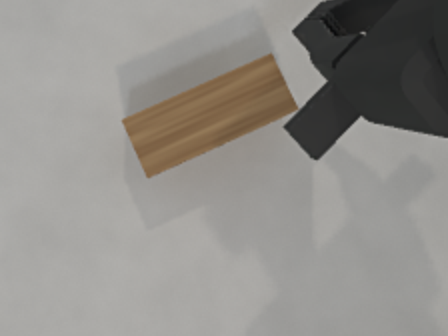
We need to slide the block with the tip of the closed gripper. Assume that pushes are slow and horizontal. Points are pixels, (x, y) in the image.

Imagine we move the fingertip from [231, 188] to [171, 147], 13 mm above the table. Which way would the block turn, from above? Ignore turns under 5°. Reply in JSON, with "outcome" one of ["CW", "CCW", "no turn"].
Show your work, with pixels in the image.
In the image, it goes mostly left.
The center of mass is at [206, 119].
The push's line passes below the center of mass.
Pushing left, below the center of mass, turns it clockwise.
Answer: {"outcome": "CW"}
